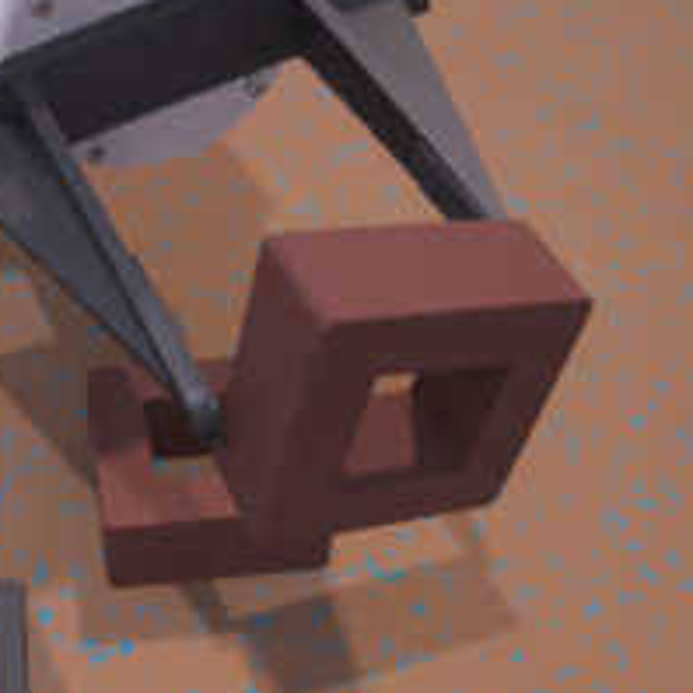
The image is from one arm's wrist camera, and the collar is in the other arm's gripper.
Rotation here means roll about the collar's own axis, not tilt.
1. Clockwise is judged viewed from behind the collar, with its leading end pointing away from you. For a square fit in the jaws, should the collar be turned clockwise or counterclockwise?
clockwise
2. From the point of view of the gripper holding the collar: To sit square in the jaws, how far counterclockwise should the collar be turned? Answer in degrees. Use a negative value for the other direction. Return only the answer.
-21.4
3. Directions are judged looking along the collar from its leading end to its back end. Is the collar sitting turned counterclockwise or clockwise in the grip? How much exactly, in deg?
clockwise, 21.4°
